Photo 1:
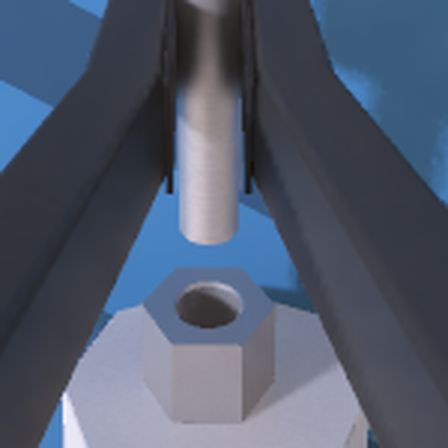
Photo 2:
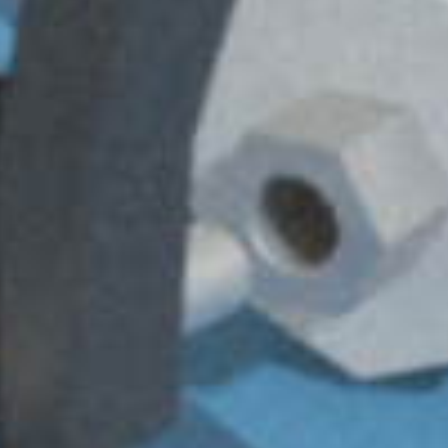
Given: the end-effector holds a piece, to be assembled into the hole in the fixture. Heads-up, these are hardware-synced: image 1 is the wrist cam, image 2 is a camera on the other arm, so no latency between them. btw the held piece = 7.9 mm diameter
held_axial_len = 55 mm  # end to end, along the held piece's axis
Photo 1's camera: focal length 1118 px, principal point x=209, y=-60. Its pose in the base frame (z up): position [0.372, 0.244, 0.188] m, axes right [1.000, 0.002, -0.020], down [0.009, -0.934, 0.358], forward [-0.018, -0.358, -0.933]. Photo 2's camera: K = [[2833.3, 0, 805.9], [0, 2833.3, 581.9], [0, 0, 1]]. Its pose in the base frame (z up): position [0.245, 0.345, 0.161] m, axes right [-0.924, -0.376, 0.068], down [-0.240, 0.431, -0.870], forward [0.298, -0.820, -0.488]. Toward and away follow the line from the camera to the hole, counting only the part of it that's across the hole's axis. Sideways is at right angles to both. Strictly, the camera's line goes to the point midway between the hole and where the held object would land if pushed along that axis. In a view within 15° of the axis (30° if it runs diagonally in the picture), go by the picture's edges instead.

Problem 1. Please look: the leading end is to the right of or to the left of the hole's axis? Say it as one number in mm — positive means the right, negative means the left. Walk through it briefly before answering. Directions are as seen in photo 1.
Leading end at x=209, y=224, hole at x=208, y=304
Gap along the axis ≈ 13.4 mm
Pushed straight in, it lands at x=208, y=307
Its miss has a component of 0.5 px to the right
Scale that way ≈ 7.37 px/mm
Offset = 0.5 / 7.37 = 0.1 mm
Answer: 0.1
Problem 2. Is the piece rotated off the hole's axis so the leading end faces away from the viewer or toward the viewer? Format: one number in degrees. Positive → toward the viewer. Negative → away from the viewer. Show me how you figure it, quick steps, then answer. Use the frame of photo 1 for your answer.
Leading end at x=209, y=224
30 mm back along its center line: x=209, y=25
If it were straight, that would be at x=209, y=16
The difference has a component of 8.0 px toward the viewer
At about 3.53 px/mm, that's 8.0 / 3.53 = 2.3 mm
Its tail end leans asin(2.3 / 30) = 4° that way, so its leading end points away from the viewer
Answer: -4
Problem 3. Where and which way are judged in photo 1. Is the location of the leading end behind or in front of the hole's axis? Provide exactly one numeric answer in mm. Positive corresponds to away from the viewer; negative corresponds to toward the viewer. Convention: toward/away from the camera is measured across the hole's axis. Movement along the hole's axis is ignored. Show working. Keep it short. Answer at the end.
Photo 1: leading end at x=209, y=224, hole at x=208, y=304
Photo 2: leading end at x=209, y=269, hole at x=293, y=225
Let g be the gap along the axis, d the offset away from photo 1's camera, and s the offset to the right in photo 1
s ≈ 0.1 mm
In photo 1 it looks 10.0 mm out along the axis: 0.78 g + 0.63 d = 10.0
In photo 2 it looks -0.6 mm across the axis (down is positive): 0.8 d - 0.6 s = -0.6
Solving: g = 13.4 mm, d = -0.7 mm
Answer: -0.7
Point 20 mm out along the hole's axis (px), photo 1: x=208, y=178
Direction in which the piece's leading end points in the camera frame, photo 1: [0.00, 0.90, 0.43]
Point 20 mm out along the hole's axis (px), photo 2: x=165, y=305
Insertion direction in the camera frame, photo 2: [0.38, -0.43, 0.82]
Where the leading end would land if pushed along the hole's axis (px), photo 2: x=292, y=218
